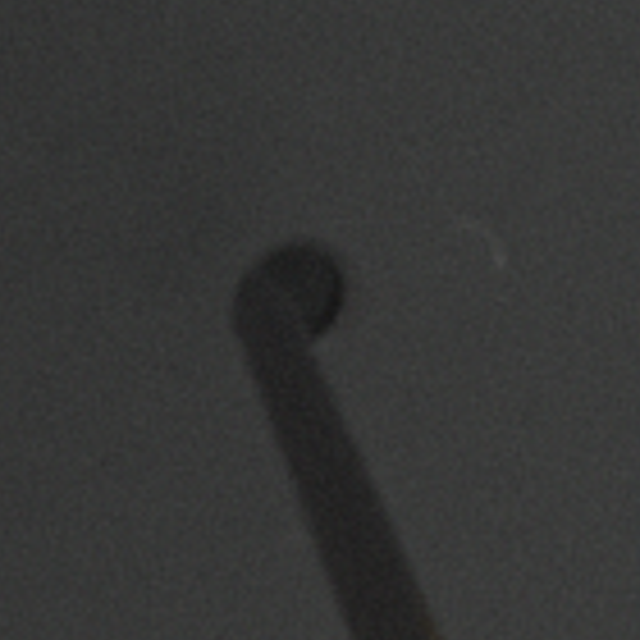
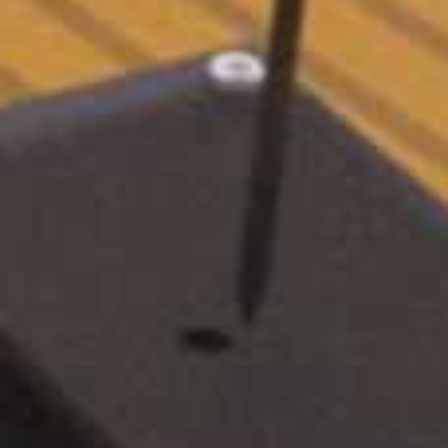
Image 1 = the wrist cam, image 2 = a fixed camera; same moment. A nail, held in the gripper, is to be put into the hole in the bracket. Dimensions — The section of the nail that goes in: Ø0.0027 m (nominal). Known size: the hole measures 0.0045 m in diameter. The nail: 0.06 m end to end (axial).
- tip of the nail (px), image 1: (246, 274)
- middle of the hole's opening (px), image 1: (298, 301)
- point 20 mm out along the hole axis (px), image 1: (439, 465)
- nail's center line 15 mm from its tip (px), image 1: (309, 428)
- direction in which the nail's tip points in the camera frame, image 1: [-0.28, -0.21, 0.94]
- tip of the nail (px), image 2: (245, 328)
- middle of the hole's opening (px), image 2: (207, 336)
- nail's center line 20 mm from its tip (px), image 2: (272, 129)
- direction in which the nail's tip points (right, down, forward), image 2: [-0.02, 0.91, 0.41]
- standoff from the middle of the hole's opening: 1 mm
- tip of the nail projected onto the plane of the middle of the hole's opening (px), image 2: (244, 340)
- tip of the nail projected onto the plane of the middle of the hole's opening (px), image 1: (238, 265)

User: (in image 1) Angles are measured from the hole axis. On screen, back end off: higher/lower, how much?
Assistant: Lower, 5°

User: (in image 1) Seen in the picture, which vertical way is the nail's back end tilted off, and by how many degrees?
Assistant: Down, 5°

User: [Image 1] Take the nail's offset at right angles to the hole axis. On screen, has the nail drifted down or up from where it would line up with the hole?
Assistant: Up

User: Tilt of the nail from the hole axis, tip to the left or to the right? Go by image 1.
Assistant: right
